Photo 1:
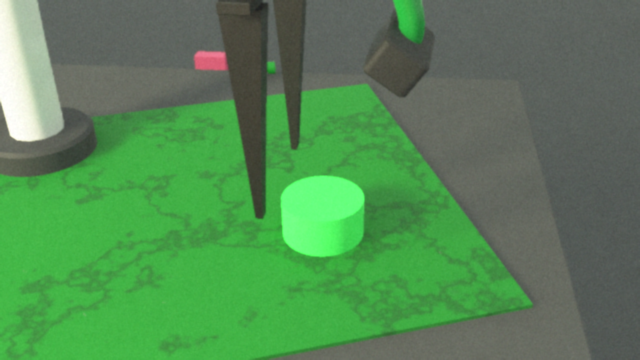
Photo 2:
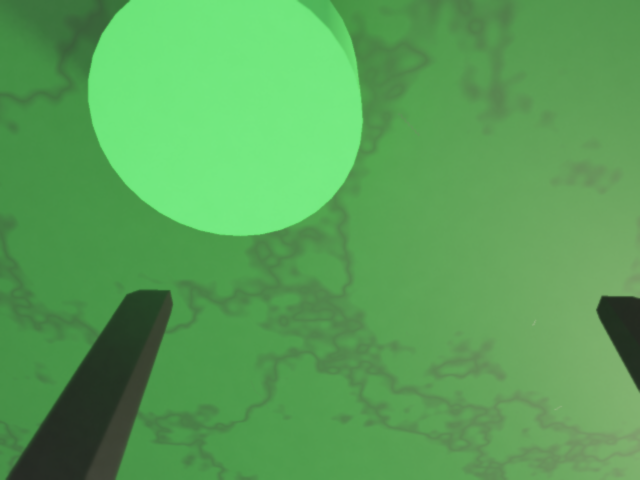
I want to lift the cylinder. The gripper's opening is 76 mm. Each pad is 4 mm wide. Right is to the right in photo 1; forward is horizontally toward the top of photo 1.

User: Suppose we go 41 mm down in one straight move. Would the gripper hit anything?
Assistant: Yes.
